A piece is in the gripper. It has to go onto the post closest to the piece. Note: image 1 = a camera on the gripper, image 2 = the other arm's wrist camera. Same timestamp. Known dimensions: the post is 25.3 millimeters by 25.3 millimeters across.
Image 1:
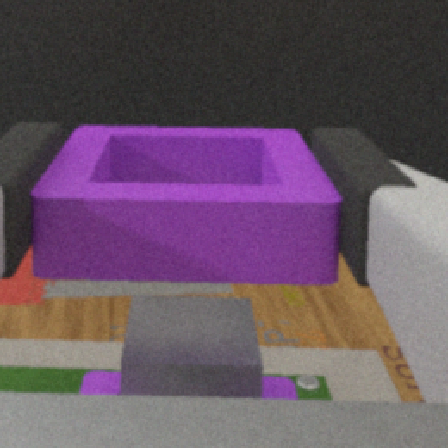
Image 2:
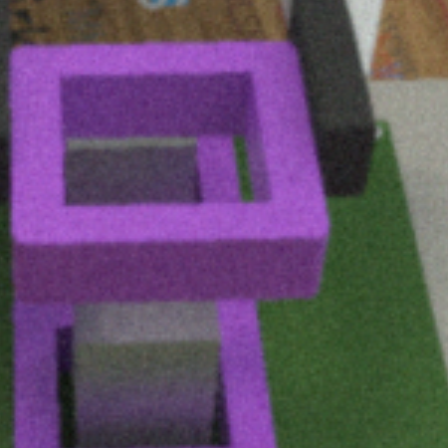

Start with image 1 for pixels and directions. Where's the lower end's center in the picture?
(185, 225)
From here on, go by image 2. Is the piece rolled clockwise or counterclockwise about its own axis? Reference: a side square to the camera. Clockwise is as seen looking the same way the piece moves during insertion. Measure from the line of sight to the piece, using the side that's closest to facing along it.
Counterclockwise
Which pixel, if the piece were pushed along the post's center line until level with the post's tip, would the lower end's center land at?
(153, 289)
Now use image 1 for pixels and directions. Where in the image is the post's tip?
(191, 327)
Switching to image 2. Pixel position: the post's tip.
(144, 290)
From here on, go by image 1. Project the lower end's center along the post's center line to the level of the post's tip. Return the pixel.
(182, 327)
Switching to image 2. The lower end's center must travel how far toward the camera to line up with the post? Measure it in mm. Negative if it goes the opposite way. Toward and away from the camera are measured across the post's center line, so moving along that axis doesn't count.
0
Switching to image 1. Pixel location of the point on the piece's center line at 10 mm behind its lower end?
(185, 174)
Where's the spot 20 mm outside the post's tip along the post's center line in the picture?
(193, 228)
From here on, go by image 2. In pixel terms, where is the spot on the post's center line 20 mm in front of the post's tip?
(148, 205)
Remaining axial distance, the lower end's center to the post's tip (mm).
21 mm
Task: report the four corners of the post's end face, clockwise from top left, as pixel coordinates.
(72, 244), (209, 240), (221, 340), (76, 344)
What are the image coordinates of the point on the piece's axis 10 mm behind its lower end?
(160, 153)
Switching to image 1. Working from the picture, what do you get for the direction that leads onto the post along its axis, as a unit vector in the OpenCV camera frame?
[-0.02, 0.99, 0.12]
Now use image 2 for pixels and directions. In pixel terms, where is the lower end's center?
(158, 200)
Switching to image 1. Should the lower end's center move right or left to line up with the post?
Right
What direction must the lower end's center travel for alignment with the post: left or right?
Right
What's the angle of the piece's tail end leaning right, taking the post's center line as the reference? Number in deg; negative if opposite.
-0.4
